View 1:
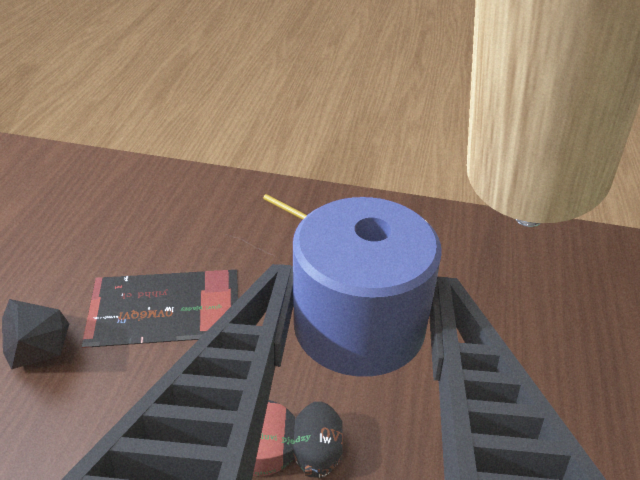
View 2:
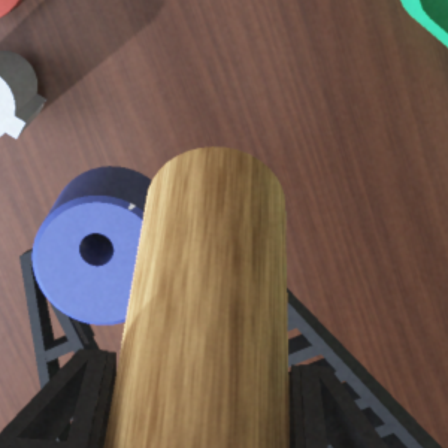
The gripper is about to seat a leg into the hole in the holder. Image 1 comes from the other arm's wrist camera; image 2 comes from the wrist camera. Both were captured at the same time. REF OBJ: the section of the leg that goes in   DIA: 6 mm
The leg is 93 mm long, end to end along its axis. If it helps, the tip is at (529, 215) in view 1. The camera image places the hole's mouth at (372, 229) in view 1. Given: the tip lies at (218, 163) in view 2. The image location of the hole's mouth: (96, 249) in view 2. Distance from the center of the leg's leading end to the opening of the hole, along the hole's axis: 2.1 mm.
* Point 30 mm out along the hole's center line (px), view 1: (386, 91)
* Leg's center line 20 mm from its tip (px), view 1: (542, 146)
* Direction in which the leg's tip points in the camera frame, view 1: [0.15, 0.56, 0.81]
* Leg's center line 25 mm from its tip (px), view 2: (212, 239)
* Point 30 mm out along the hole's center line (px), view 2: (73, 306)
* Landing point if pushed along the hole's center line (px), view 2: (218, 161)
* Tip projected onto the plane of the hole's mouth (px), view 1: (526, 223)
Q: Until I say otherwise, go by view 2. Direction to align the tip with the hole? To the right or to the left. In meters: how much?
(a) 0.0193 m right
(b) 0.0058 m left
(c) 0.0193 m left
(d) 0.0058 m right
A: c
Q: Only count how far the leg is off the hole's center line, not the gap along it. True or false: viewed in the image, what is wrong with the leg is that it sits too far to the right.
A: True
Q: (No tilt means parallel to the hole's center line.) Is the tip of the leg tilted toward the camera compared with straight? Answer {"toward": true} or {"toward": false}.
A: {"toward": true}
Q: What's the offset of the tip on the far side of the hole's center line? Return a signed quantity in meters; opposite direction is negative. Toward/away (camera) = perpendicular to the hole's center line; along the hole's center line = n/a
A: -0.0245
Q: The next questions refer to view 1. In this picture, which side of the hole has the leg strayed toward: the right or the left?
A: It has strayed toward the right.
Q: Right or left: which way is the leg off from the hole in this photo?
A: It's off to the right.
